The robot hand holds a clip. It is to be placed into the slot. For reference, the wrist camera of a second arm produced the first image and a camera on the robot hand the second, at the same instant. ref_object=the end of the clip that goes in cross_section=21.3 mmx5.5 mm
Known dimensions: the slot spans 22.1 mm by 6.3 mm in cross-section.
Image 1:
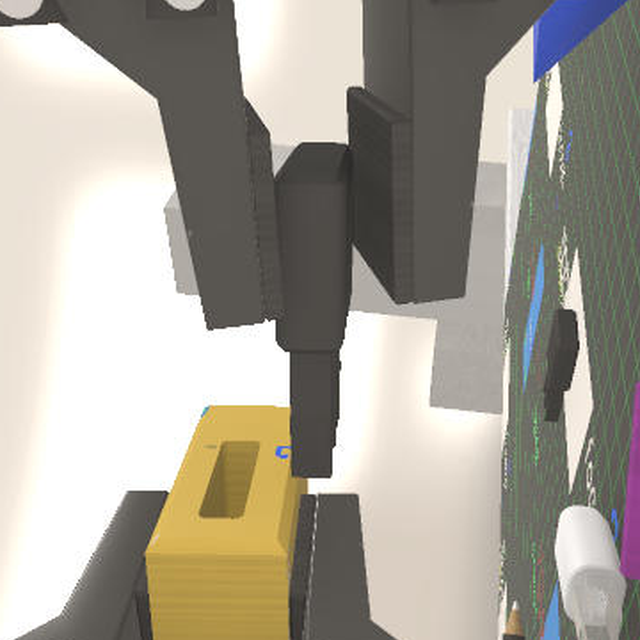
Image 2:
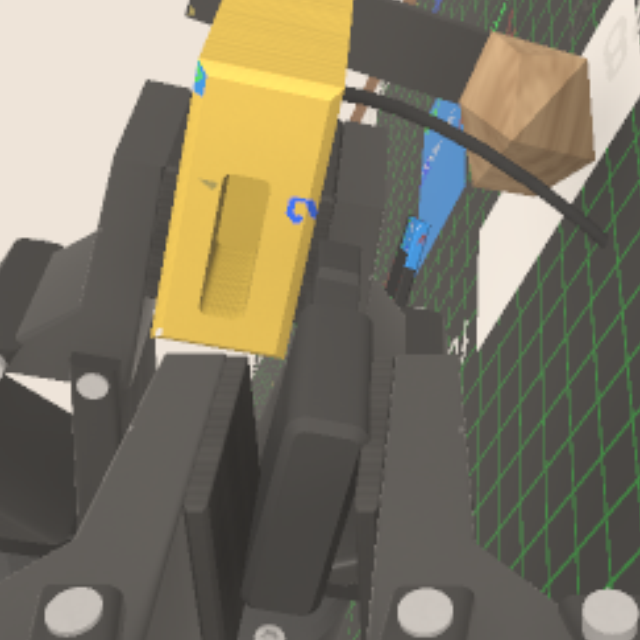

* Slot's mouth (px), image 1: (231, 476)
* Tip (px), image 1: (317, 443)
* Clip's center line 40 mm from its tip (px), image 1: (317, 169)
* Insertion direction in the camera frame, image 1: [-0.02, 0.93, 0.37]
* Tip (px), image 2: (324, 304)
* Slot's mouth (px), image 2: (234, 249)
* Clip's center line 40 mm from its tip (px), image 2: (303, 515)
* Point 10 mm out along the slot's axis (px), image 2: (224, 288)
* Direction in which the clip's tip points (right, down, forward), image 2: [-0.07, -0.40, 0.91]
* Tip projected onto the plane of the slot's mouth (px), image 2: (327, 277)
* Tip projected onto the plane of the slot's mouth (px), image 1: (317, 484)

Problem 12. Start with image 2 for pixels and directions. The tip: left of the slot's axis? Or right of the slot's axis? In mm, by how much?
Right, 13.0 mm

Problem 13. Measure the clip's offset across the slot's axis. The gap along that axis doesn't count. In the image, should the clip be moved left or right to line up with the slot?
Left

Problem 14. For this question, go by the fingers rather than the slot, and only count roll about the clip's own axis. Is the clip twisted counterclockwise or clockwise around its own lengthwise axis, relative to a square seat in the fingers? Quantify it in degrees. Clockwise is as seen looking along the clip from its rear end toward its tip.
Clockwise, 15.7°

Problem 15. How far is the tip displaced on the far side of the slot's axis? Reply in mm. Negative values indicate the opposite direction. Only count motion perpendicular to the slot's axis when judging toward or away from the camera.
2.3

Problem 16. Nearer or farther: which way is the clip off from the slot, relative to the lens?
Farther

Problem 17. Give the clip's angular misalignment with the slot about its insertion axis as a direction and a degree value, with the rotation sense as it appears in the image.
clockwise 1.9 deg

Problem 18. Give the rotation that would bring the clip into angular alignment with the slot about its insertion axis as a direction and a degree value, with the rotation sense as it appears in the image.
anticlockwise 1.9 deg
